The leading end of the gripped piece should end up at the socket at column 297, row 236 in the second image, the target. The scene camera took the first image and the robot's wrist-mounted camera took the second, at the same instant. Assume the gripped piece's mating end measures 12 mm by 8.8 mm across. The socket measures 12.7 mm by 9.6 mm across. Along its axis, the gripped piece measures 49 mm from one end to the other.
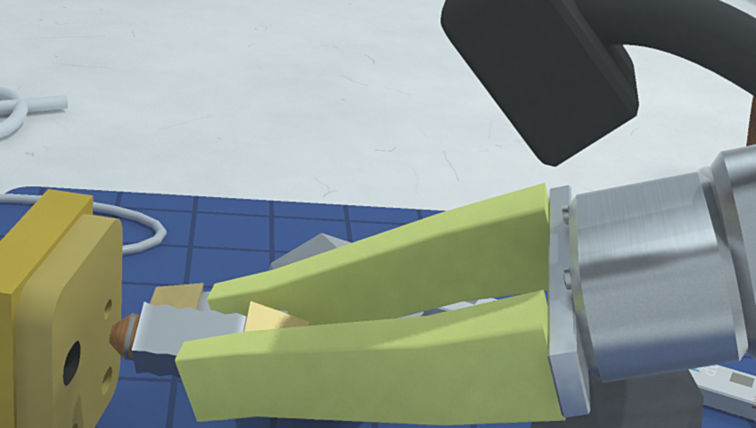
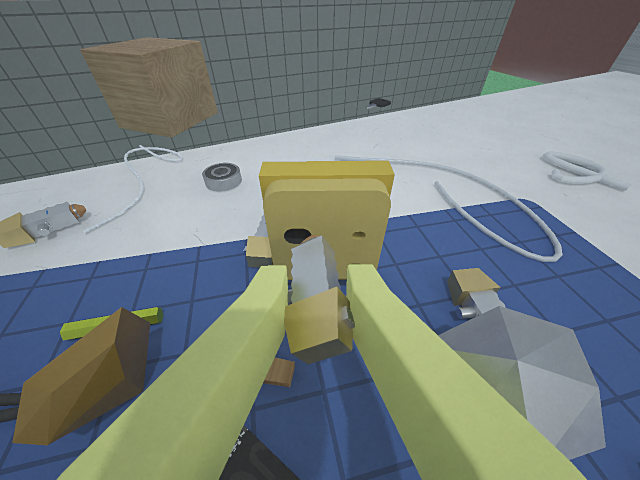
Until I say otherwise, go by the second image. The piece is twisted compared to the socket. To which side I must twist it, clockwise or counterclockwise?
Clockwise
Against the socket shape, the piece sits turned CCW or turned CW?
CCW
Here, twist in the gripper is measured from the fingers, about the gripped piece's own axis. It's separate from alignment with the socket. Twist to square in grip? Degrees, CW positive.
+28°
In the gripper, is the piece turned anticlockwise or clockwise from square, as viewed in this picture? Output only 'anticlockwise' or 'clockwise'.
anticlockwise
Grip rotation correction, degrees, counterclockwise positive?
-28°
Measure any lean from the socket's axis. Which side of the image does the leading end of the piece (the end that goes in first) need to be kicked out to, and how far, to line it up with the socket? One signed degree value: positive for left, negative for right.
-3°
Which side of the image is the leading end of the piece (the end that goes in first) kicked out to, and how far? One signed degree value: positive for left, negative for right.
3°
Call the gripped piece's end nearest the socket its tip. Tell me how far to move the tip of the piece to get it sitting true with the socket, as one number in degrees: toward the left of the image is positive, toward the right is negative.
-3°
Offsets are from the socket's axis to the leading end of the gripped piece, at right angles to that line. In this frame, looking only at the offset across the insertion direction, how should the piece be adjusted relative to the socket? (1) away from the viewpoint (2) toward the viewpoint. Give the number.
1
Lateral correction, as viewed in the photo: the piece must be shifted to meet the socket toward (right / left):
Left
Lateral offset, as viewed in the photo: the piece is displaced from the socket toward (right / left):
Right
